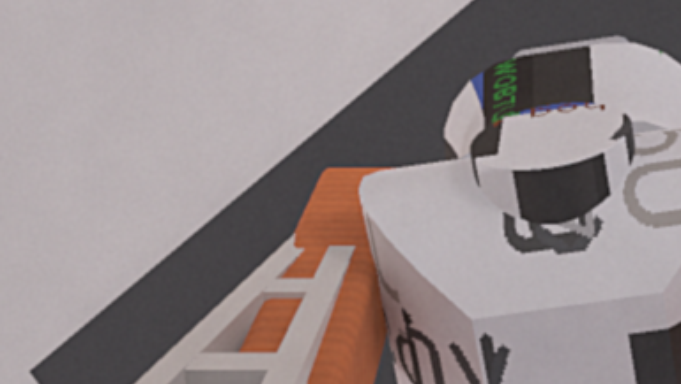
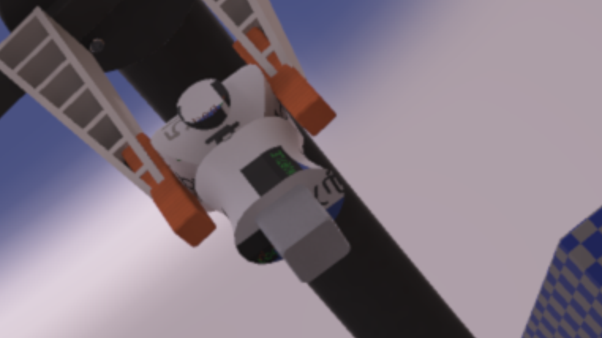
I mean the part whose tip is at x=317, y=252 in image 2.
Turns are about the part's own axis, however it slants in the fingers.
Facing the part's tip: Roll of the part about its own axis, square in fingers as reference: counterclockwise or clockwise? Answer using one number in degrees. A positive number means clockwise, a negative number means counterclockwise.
8.8
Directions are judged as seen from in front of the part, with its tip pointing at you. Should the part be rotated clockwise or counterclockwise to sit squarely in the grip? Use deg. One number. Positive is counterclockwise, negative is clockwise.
8.8
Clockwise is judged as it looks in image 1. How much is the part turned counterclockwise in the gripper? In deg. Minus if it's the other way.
8.8
